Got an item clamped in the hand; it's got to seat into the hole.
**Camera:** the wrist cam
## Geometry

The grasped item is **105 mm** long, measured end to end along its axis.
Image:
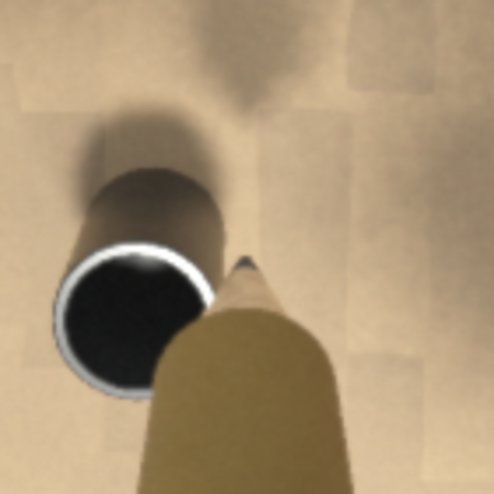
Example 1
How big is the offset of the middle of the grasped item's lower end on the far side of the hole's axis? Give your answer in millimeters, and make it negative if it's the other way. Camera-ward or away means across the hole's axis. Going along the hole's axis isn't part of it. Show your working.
Leading end at (245, 262), hole at (136, 322)
Gap along the axis ≈ 1.1 mm
Pushed straight in, it lands at (245, 258)
Its miss has a component of 75.3 px to the near side
Scale that way ≈ 8.79 px/mm
Offset = 75.3 / 8.79 = 8.6 mm
So: -8.6

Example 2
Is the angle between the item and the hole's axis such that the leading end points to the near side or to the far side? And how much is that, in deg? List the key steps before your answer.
Leading end at (245, 262)
50 mm back along its center line: (245, 462)
If it were straight, that would be at (245, 462)
The difference has a component of 0.0 px to the far side
At about 12.32 px/mm, that's 0.0 / 12.32 = 0.0 mm
Its back end leans asin(0.0 / 50) = 0° that way
So: 0°

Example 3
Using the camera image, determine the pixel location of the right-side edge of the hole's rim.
(209, 330)

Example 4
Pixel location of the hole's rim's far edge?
(129, 390)

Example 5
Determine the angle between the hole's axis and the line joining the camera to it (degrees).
20°

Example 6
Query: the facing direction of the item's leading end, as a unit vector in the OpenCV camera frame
[0.00, -0.28, 0.96]

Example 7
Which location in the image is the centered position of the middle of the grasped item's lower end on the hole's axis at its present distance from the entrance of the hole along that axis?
(135, 326)
